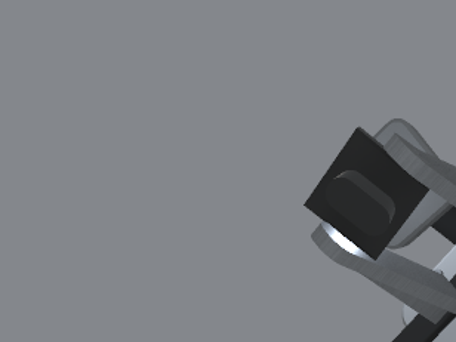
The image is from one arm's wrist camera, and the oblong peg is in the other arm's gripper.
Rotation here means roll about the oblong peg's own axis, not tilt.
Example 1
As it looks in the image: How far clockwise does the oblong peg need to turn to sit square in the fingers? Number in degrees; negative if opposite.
4
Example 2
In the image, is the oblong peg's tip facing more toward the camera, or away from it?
Toward
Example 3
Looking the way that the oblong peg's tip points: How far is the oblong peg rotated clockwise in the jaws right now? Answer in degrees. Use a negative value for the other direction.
4
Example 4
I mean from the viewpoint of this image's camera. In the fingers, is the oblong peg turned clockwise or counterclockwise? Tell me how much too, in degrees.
Counterclockwise, 4 degrees
